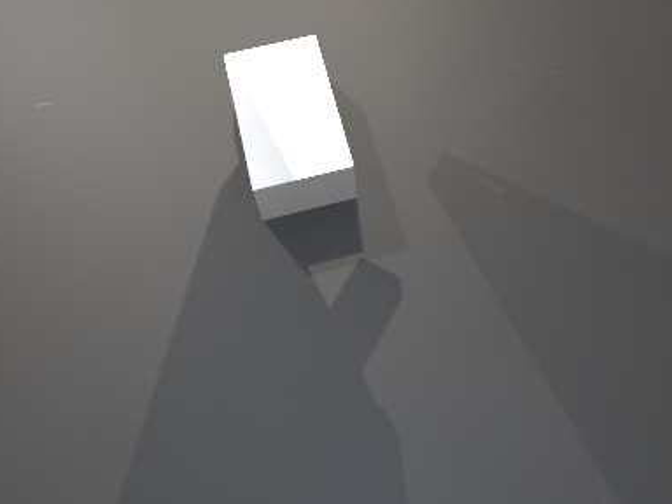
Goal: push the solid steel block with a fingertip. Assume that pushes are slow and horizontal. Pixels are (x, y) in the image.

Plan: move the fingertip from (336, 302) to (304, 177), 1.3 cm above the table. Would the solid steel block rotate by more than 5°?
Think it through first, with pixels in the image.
In the image, it goes mostly up.
The center of mass is at (289, 125). Projected to the push's height, it's at (287, 118).
The push's line passes through the center of mass.
Pushing up, through the center of mass, slides it with almost no turn.
Answer: No.
